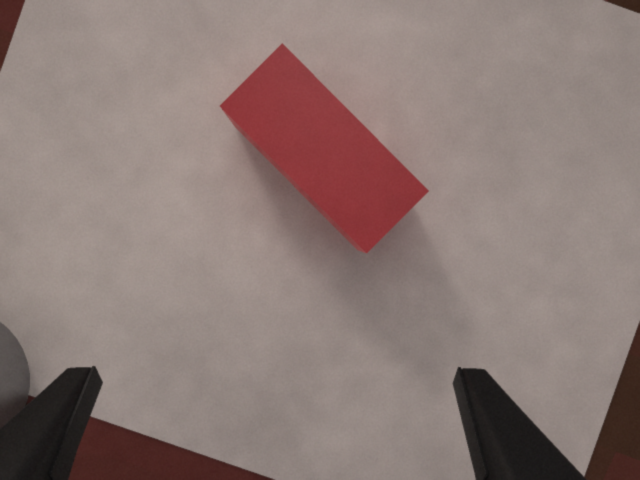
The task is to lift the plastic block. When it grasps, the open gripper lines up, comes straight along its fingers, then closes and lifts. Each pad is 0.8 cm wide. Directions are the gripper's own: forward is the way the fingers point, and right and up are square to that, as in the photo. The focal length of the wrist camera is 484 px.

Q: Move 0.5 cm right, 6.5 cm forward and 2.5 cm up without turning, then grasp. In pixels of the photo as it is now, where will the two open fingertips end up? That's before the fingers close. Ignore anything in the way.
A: [157, 171] and [444, 173]

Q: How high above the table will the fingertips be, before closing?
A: 3.7 cm

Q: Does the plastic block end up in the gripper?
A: No
